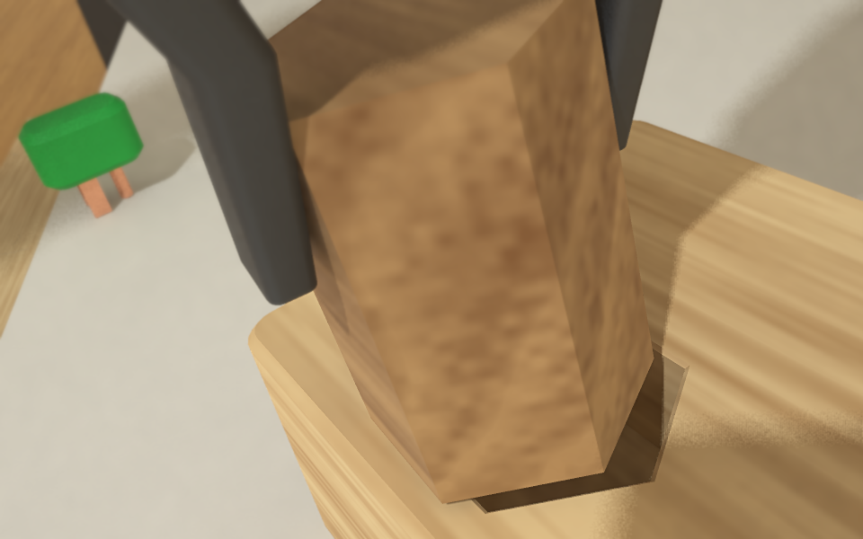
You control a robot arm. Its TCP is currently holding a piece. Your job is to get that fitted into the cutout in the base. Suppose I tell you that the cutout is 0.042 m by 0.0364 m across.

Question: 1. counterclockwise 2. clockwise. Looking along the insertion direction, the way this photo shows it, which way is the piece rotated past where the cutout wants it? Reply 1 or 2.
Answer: 2
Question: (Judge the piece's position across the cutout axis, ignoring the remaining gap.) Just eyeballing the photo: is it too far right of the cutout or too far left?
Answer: It's too far left.
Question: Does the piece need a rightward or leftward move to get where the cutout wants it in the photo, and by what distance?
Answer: Rightward, 4.5 mm
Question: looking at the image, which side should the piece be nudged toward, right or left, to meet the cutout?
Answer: right
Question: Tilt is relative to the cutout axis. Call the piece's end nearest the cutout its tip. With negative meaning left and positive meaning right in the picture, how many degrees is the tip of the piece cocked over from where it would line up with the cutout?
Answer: 5°
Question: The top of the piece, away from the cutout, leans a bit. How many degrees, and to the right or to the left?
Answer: 5° to the left
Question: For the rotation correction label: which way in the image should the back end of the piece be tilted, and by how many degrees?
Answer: Right, 5°
